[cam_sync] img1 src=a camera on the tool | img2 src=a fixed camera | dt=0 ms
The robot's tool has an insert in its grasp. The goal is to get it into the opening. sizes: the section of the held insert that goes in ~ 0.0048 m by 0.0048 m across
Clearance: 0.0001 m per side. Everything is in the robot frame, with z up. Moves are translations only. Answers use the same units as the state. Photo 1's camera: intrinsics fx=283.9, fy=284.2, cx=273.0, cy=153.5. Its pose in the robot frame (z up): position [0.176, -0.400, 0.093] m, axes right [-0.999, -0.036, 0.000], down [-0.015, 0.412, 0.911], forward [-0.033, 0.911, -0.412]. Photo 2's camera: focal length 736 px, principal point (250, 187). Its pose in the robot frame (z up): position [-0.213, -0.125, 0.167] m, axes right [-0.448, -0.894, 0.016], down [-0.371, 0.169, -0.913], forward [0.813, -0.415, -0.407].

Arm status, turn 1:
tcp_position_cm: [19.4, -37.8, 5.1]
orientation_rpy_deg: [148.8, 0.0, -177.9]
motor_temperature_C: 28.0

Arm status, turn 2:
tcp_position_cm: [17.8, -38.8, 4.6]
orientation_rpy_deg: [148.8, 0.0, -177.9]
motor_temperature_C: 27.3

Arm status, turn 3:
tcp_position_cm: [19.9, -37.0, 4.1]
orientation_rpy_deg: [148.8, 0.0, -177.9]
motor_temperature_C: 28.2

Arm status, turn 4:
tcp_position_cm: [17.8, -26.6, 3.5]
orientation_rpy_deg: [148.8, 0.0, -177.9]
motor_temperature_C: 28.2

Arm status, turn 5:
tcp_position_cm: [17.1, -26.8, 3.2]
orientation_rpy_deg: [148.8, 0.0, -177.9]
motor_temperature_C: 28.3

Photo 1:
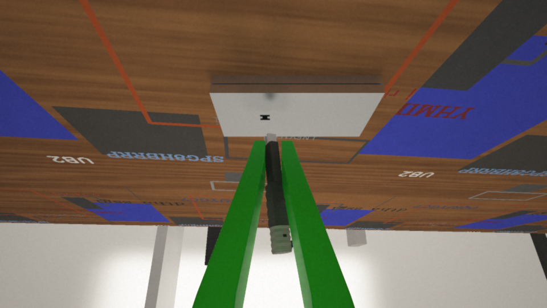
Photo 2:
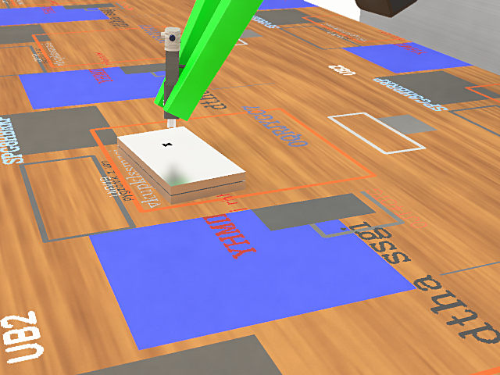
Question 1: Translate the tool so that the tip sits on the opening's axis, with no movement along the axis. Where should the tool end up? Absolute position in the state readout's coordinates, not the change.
[17.4, -26.6, 3.2]

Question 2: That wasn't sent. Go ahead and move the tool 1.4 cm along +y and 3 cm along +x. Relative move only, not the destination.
[3.0, 1.4, 0.0]
